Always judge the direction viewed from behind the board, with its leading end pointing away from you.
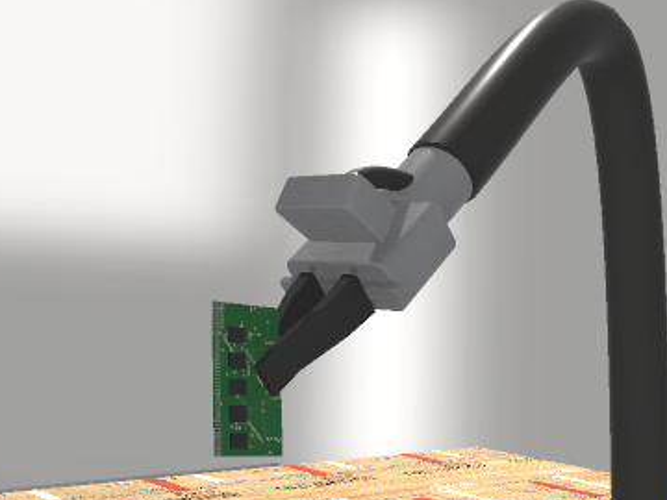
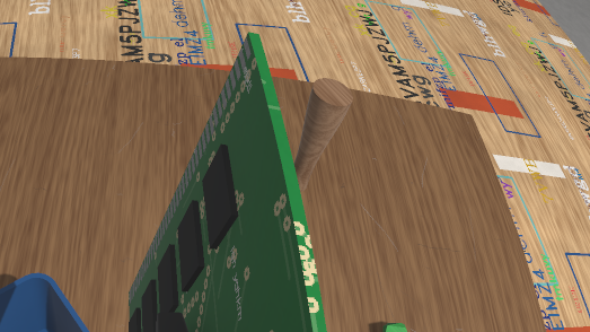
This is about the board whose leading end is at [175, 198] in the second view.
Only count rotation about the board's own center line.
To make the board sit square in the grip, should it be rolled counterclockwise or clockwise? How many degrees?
Counterclockwise, 9°
